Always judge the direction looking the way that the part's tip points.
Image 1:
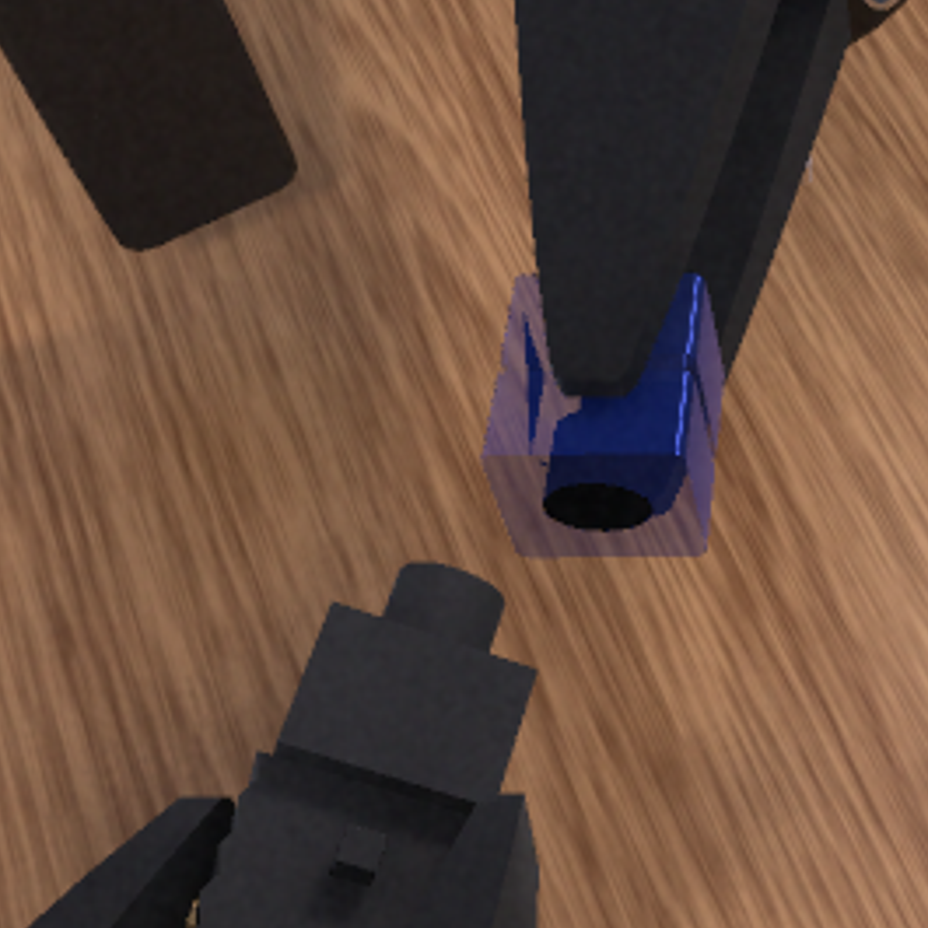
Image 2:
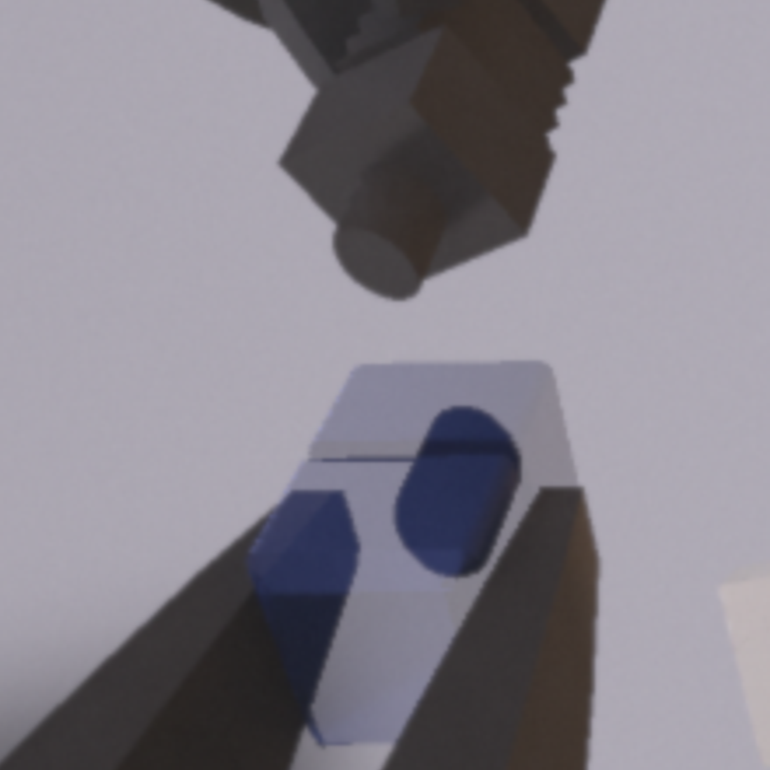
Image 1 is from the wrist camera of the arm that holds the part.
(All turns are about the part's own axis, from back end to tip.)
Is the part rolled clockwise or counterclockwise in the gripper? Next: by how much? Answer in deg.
clockwise, 25°
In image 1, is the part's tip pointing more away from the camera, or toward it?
away
